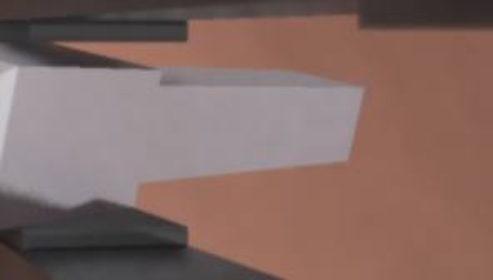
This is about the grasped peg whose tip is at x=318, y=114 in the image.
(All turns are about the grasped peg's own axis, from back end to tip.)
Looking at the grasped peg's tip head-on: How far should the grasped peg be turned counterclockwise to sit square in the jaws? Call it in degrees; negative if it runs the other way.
-12
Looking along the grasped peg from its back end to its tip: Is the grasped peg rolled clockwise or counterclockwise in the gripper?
Clockwise
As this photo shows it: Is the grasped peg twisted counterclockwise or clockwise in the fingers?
Clockwise
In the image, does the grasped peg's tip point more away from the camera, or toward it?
Away
